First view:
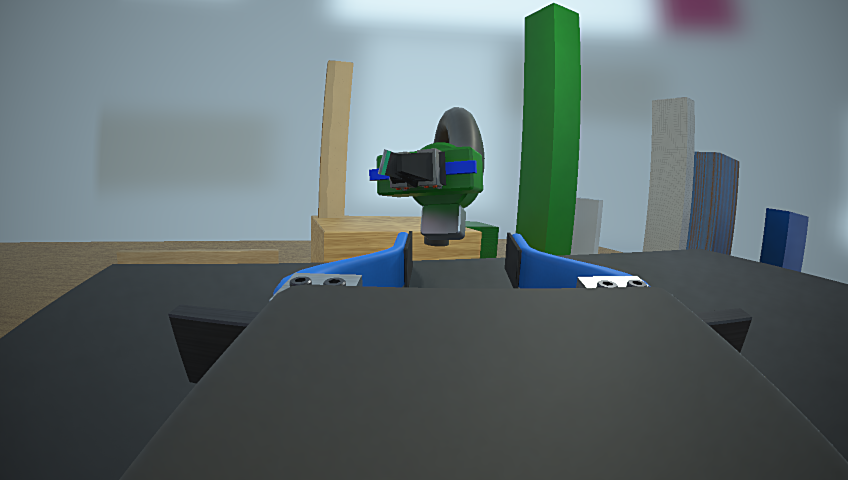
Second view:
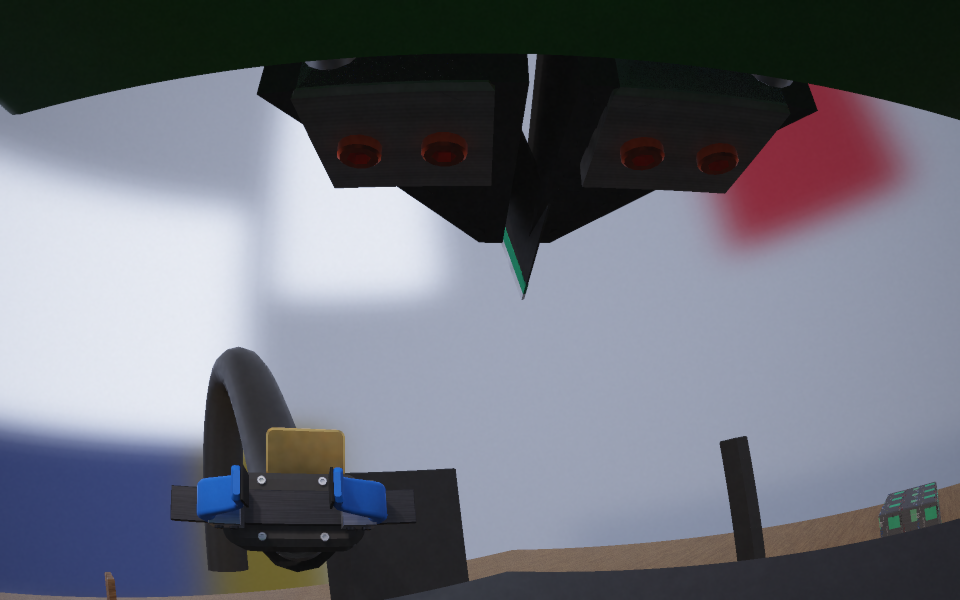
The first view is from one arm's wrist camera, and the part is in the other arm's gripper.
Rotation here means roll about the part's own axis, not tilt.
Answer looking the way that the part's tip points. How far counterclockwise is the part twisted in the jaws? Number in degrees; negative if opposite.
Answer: 18
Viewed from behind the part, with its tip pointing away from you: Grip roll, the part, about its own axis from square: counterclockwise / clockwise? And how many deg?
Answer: 18° counterclockwise
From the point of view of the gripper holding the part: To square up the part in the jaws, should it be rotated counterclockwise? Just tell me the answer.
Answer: No
